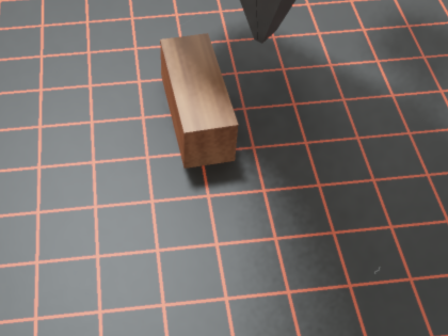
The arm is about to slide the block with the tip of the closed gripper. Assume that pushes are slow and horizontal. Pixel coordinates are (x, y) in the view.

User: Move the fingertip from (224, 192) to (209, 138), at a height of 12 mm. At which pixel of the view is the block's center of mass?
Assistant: (196, 98)

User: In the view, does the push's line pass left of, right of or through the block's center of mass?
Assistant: Through it

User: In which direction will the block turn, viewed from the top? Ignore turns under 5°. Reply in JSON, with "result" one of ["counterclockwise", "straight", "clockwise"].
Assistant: {"result": "straight"}
